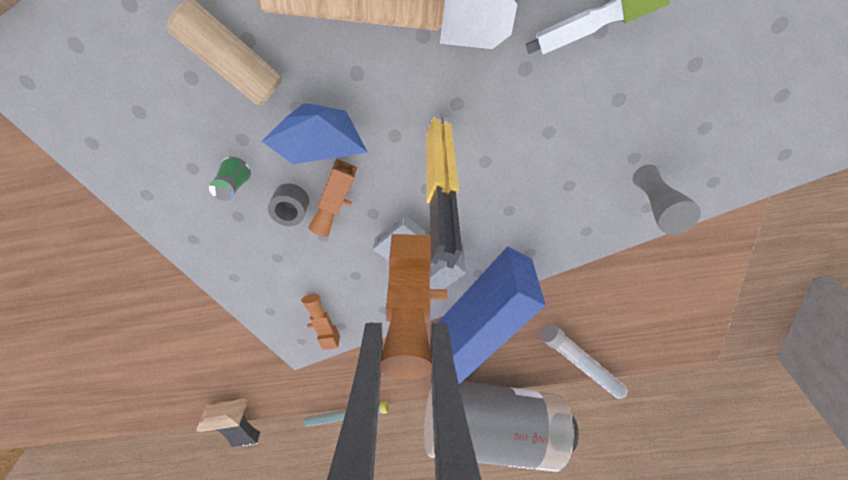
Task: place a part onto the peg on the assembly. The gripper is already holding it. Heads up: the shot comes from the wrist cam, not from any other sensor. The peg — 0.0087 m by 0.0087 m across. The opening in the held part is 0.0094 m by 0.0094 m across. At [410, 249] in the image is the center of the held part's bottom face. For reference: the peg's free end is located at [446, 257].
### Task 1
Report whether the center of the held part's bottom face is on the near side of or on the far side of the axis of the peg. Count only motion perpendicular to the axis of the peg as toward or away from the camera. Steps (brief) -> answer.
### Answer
Leading end at [410, 249], peg at [446, 257]
Gap along the axis ≈ 1.2 mm
Pushed straight on, it lands at [410, 247]
Its miss has a component of 10.3 px to the near side
Scale that way ≈ 2.21 px/mm
Offset = 10.3 / 2.21 = 4.7 mm
So: Near side
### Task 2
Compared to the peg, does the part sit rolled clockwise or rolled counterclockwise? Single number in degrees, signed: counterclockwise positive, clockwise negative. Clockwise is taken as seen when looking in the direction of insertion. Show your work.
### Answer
Across its leading end, its midline runs from [391, 248] to [429, 249]
Matched to the peg, that would run from [392, 244] to [428, 254]
So it's rolled about 18° counterclockwise
So: +18
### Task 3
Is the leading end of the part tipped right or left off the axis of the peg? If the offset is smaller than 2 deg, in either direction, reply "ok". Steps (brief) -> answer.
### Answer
Leading end at [410, 249]
50 mm back along its center line: [406, 365]
If it were straight, that would be at [406, 365]
The difference has a component of 0.2 px left
At about 3.8 px/mm, that's 0.2 / 3.8 = 0.1 mm
Its tail end leans asin(0.1 / 50) = 0° that way
So: ok
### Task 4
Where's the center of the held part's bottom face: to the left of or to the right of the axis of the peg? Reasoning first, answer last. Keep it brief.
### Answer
Leading end at [410, 249], peg at [446, 257]
Gap along the axis ≈ 1.2 mm
Pushed straight on, it lands at [410, 247]
Its miss has a component of 35.5 px left
Scale that way ≈ 2.81 px/mm
Offset = 35.5 / 2.81 = 12.6 mm
So: Left
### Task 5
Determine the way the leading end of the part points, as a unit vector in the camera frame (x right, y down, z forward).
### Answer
[0.00, -0.62, 0.79]
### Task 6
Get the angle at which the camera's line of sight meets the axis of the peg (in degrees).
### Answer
39
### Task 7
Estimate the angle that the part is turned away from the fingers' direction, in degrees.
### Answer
4
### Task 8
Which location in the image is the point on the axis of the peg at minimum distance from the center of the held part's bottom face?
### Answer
[446, 259]
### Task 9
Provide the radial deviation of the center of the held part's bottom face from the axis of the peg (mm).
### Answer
13.5
